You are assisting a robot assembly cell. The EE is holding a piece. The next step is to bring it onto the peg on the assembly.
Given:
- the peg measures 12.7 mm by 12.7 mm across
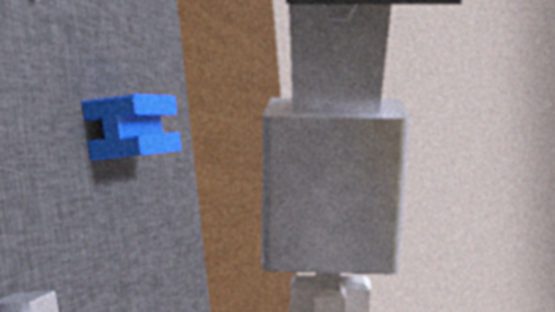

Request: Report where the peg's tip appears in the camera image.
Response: (330, 278)
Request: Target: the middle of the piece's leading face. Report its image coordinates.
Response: (330, 253)
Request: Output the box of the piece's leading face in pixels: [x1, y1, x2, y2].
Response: [261, 234, 400, 275]
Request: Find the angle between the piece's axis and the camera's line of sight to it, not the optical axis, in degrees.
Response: 73 degrees
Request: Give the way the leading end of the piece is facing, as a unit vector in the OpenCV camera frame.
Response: [0.00, 0.92, 0.39]
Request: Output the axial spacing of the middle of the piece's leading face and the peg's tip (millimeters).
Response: 4.2 mm
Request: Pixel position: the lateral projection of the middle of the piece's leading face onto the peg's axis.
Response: (331, 253)
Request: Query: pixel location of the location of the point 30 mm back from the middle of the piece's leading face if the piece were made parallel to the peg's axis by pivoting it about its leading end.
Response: (337, 54)
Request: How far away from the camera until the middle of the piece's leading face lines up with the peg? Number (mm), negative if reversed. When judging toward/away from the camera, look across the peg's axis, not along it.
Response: 0.0
